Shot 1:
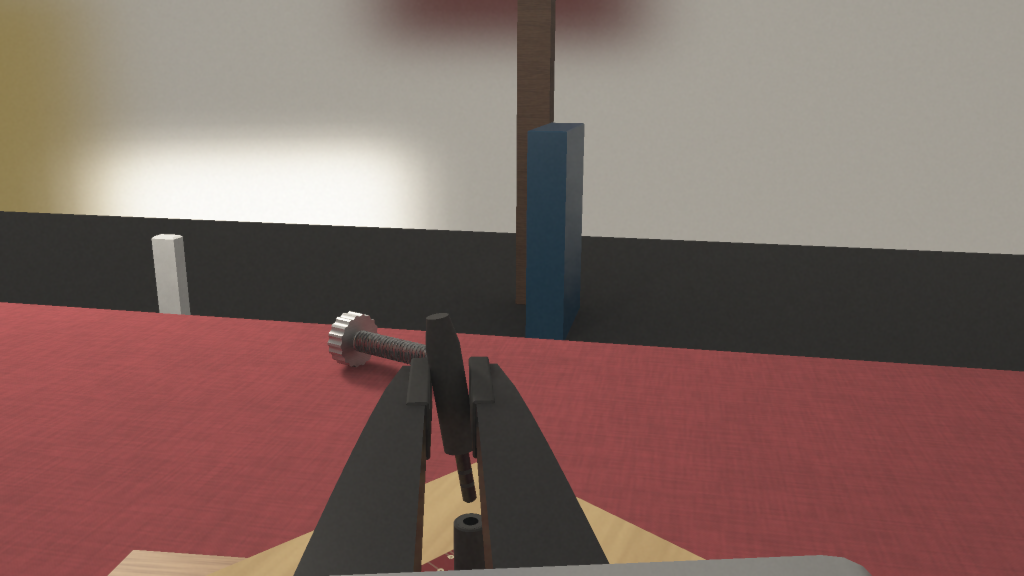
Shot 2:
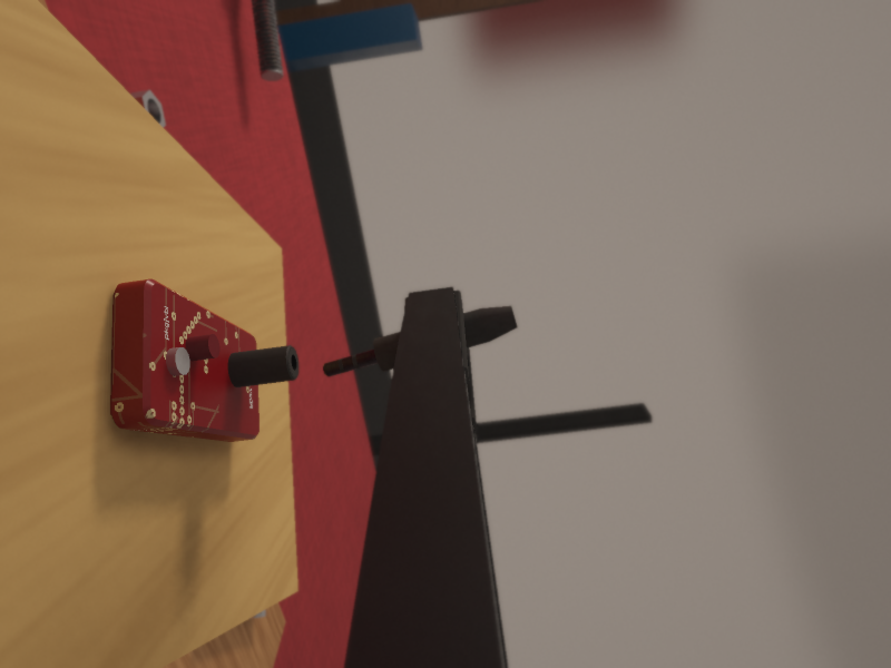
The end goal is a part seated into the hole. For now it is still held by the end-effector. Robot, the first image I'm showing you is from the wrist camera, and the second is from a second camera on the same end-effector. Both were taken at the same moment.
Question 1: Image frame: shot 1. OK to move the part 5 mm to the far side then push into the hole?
Not yet. Tilt the part's rear end 8.7° right and 2.2° to the near side, pivoting on its leading end. Then make that move, and slide it straight in.
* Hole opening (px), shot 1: (470, 521)
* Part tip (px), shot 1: (470, 500)
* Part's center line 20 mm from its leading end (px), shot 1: (456, 424)
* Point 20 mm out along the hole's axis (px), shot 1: (470, 449)
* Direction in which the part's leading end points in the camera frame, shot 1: [0.15, 0.96, 0.22]
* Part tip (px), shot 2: (324, 370)
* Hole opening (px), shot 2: (293, 362)
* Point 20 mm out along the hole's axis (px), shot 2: (372, 352)
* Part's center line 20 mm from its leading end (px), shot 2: (403, 348)
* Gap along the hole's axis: 9 mm
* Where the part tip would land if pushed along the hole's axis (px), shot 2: (289, 375)
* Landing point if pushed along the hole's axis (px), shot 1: (470, 532)
